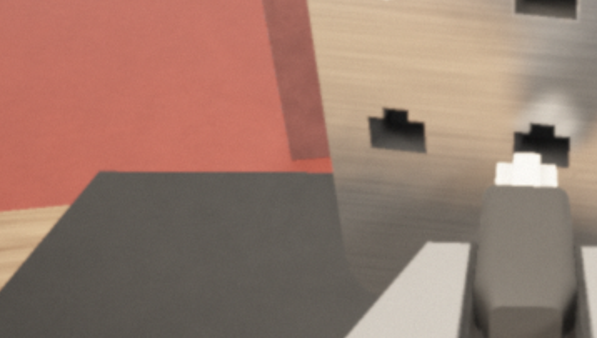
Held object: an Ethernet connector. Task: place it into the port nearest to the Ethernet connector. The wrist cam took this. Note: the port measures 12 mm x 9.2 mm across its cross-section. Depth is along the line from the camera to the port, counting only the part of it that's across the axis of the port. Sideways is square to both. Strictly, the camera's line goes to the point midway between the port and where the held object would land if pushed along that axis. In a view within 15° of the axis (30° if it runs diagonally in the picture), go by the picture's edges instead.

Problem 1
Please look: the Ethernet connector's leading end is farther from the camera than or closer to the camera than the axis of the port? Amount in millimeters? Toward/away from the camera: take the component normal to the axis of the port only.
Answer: farther, 3.2 mm

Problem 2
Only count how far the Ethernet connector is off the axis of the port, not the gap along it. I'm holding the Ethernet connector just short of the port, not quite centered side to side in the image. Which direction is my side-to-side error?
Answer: Leftward.

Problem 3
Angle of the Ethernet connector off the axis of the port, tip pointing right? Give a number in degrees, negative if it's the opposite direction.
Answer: -8

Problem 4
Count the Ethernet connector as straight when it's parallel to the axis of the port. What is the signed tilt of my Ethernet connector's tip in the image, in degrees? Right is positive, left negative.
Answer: -8°

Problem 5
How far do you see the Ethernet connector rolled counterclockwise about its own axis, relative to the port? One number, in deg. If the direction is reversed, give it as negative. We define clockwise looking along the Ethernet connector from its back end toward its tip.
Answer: 0
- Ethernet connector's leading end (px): (526, 179)
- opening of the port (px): (541, 150)
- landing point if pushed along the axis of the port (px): (532, 161)
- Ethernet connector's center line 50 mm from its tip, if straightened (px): (476, 318)
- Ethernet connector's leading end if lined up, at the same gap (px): (535, 166)
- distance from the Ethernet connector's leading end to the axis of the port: 3.4 mm
